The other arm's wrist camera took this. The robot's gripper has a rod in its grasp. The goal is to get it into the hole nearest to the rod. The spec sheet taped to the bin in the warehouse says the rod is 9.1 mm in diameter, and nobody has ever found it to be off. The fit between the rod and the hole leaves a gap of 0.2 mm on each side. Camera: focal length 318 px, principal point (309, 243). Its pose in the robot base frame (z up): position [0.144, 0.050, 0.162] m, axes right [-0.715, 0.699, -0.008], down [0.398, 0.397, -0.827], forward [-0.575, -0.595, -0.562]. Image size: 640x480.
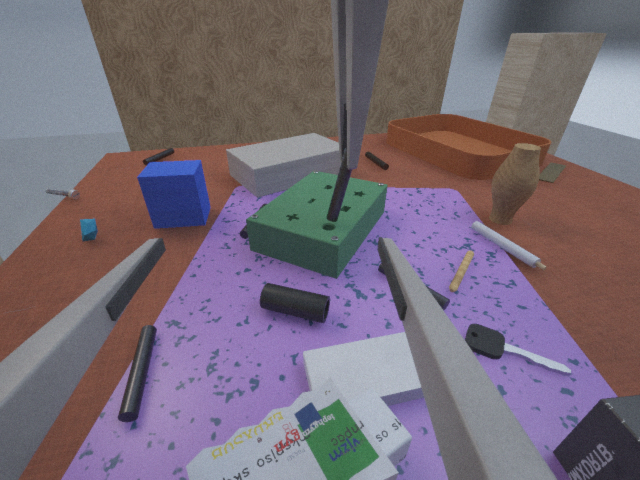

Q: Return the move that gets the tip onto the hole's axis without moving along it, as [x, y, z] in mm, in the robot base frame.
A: [4.3, 0.8, 0.0]
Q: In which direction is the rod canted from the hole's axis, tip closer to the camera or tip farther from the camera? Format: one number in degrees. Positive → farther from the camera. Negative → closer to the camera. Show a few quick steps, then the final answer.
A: If it were straight, the rod would be seen about 60° from end-on
It's seen about 65° from end-on
Its top leans 65 - 60 = 5° farther from the camera, so its tip points closer to the camera
=> -5
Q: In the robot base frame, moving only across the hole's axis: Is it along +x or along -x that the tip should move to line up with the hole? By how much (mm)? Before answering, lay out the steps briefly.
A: Move right ≈ -2.3 mm, along [-0.67, 0.75, 0.00]
Move farther from the camera ≈ -3.7 mm, along [-0.75, -0.67, 0.00]
x: -2.3 × -0.67 + -3.7 × -0.75 = 4.3 mm
=> 4.3 mm +x
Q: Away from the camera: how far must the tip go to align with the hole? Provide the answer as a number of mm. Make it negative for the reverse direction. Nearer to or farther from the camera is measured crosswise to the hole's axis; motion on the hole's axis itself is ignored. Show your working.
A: Tip at (331, 219), hole at (328, 226)
Gap along the axis ≈ 4.8 mm
Pushed straight in, it lands at (331, 224)
Its miss has a component of 2.4 px farther from the camera
Scale that way ≈ 0.65 px/mm
Offset = 2.4 / 0.65 = 3.7 mm
=> -3.7
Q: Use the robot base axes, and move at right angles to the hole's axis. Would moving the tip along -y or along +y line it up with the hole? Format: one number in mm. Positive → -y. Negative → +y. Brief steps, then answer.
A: Move right ≈ -2.3 mm, along [-0.67, 0.75, 0.00]
Move farther from the camera ≈ -3.7 mm, along [-0.75, -0.67, 0.00]
y: -2.3 × 0.75 + -3.7 × -0.67 = 0.8 mm
=> -0.8
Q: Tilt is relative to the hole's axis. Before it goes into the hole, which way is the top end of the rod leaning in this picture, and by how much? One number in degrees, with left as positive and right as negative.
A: -13°
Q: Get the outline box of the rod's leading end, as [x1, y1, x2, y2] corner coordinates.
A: [326, 216, 337, 221]
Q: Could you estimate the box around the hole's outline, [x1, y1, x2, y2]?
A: [322, 223, 334, 229]
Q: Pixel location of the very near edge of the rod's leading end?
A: (331, 221)
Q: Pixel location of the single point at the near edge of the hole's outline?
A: (328, 229)
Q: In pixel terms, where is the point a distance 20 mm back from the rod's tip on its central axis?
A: (338, 196)
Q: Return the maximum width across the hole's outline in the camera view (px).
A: 12
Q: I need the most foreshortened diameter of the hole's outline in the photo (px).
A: 6
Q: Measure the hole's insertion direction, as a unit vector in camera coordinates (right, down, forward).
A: [0.01, 0.83, 0.56]
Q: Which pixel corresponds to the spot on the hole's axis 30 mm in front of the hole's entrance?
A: (329, 191)
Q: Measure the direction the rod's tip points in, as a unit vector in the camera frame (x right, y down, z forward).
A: [-0.21, 0.84, 0.50]
